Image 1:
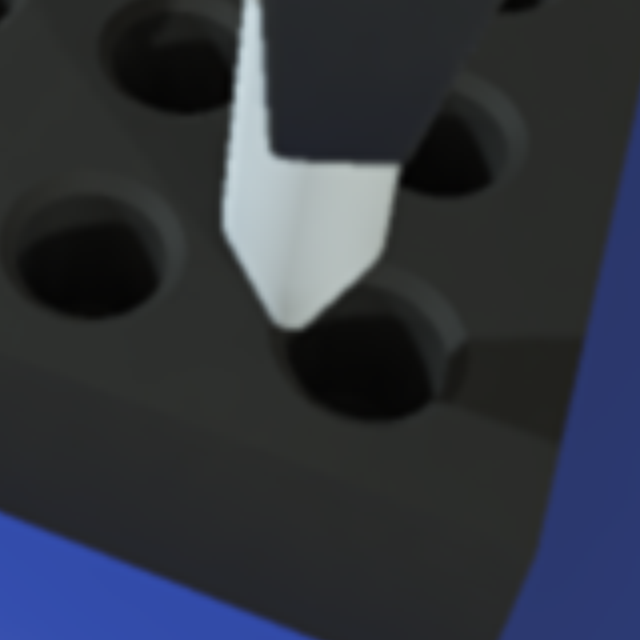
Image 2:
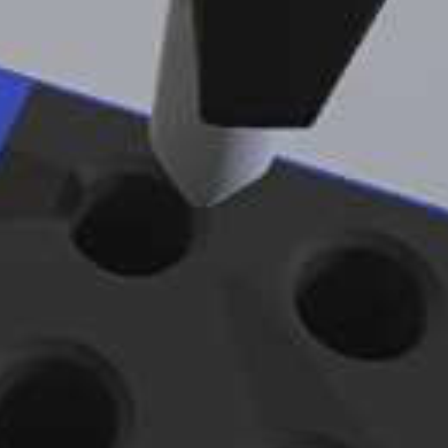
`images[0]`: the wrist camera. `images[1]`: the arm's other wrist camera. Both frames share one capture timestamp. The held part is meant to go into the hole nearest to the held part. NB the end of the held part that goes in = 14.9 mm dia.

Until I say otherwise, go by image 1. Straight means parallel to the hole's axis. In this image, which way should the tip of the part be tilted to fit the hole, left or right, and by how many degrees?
Left, 2 degrees
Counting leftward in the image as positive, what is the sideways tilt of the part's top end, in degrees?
2°
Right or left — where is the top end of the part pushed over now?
It is pushed over to the left.
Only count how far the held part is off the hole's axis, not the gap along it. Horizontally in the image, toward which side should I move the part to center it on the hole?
The right.
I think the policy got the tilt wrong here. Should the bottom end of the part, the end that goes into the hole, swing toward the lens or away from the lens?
away
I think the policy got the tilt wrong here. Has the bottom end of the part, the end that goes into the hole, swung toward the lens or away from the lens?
toward
